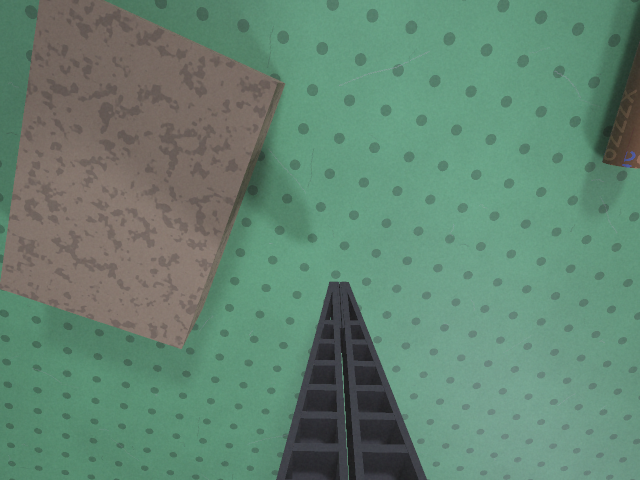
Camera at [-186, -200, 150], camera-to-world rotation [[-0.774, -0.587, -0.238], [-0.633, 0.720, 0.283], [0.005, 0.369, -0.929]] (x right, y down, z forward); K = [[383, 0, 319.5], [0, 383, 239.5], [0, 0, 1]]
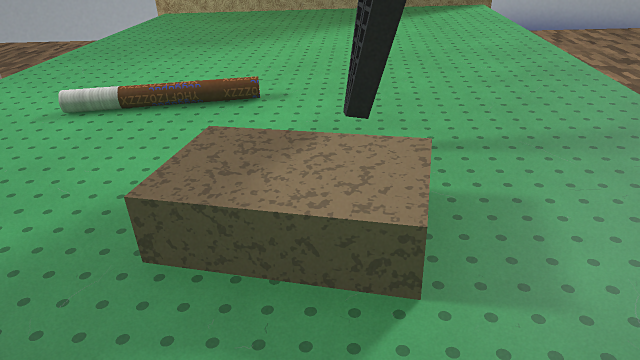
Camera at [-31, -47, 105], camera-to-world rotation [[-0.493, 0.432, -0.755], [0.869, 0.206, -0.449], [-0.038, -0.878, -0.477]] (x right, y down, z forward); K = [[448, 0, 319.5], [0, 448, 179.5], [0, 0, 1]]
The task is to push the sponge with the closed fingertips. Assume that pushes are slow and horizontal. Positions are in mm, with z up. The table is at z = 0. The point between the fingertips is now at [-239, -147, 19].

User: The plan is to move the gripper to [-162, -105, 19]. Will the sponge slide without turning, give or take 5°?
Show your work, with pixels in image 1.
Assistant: The push goes from [338, 294] to [106, 255].
In image 1, it goes mostly left.
The center of mass is at [143, 185]. Projected to the push's height, it's at [137, 188].
The push's line passes below the center of mass.
Pushing left, below the center of mass, turns it clockwise.
Answer: No

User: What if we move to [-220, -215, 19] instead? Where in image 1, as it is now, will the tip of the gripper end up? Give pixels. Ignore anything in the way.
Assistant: [427, 120]

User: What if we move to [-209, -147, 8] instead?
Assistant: [279, 238]

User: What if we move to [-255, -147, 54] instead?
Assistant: [382, 378]

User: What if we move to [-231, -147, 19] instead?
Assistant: [321, 281]

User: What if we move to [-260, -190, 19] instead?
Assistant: [456, 247]
